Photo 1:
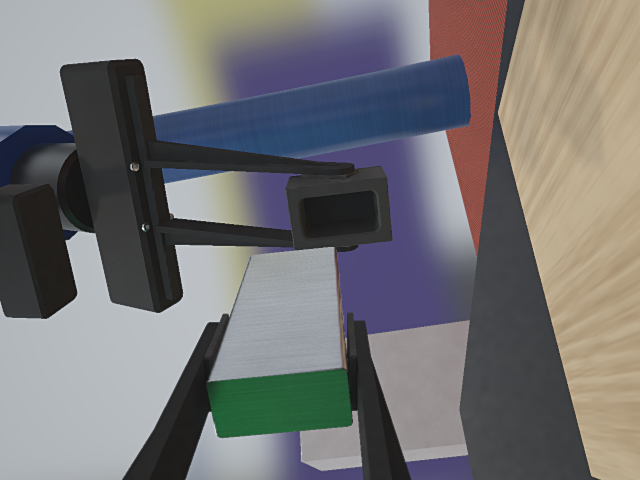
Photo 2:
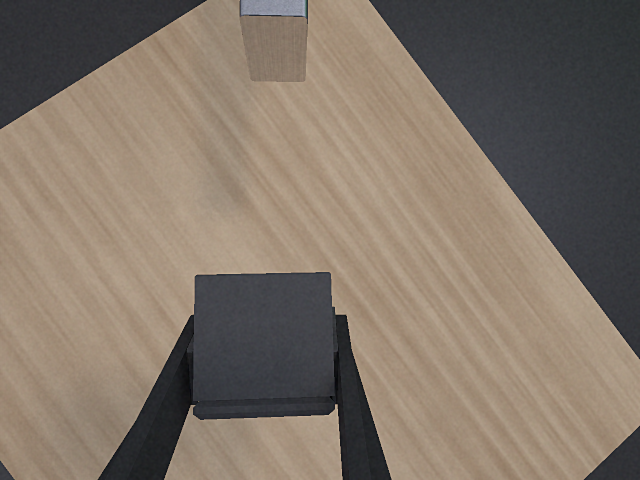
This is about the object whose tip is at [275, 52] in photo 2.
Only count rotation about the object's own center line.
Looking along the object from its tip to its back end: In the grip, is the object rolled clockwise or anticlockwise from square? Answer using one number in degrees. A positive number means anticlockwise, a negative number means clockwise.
-5

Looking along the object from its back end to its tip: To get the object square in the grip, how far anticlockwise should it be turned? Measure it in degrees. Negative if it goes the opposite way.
-5

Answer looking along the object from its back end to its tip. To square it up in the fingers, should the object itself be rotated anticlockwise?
No

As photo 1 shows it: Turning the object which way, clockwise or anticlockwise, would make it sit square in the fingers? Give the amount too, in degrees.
Clockwise, 5°

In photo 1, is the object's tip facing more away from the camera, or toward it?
Away
